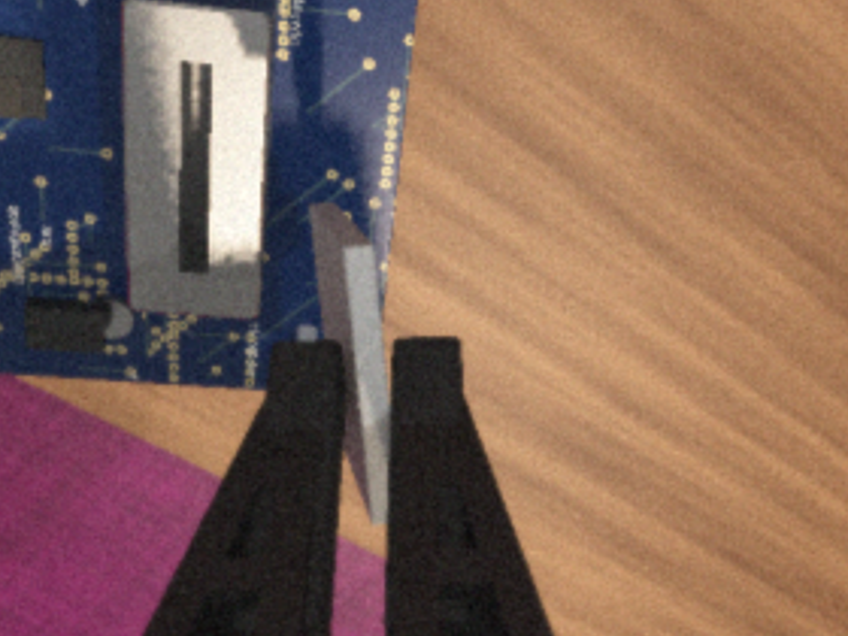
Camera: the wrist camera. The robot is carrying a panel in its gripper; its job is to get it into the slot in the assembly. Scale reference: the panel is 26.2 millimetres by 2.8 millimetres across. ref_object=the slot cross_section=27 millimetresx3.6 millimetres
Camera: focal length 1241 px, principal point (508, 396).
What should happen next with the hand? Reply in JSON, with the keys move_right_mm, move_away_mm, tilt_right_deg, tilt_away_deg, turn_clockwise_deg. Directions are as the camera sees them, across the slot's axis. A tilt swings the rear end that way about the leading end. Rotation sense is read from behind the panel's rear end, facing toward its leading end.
{"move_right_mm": -17.8, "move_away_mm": -10.9, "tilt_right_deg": -3, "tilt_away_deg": 21, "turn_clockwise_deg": 9}
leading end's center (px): (332, 313)
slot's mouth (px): (194, 173)
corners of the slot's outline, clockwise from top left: (179, 60), (212, 64), (208, 274), (179, 272)
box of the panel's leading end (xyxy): [308, 202, 355, 420]
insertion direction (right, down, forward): [-0.11, -0.57, 0.82]
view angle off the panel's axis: 11.9°
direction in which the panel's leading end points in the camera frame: [-0.23, -0.25, 0.94]
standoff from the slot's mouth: 9.8 mm
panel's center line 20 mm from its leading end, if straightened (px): (331, 410)
